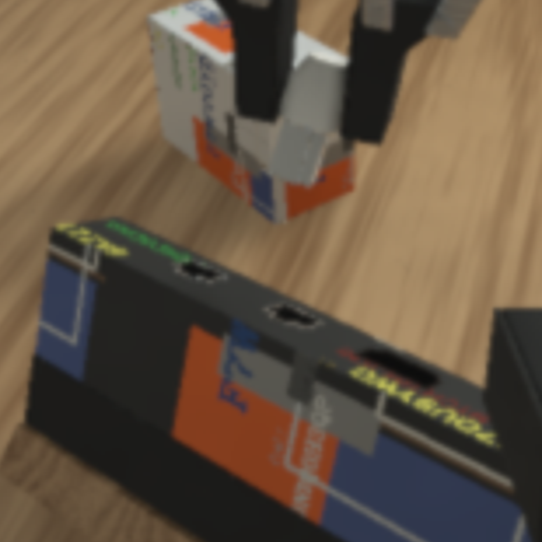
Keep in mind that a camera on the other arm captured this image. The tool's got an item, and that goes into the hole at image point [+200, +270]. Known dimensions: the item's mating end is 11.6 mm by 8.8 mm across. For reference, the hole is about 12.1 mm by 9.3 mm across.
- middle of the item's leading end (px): (291, 176)
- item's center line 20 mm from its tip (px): (314, 104)
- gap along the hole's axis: 29.8 mm
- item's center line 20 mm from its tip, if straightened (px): (306, 101)
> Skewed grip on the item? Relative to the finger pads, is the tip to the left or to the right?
left
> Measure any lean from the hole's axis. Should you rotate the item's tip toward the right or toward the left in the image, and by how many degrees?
Toward the right, 6°
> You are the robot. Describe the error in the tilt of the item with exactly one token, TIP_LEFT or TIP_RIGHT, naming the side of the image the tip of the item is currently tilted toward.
TIP_LEFT
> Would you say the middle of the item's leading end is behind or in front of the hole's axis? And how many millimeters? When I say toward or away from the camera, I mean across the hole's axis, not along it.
Can't tell exactly from this view: somewhere between 3.0 mm in front and 9.0 mm behind. A closer look or another angle would help.
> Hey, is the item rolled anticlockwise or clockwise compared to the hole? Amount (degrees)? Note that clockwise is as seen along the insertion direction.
Can't tell exactly from this view: probably between 4 deg anticlockwise and 41 deg anticlockwise. A closer look or another angle would help.
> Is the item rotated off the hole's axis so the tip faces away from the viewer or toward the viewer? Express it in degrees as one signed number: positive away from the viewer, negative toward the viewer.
4
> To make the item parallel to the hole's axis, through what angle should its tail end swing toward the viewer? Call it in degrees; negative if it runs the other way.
-4
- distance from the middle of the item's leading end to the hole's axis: 19.1 mm
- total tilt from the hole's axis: 7 deg
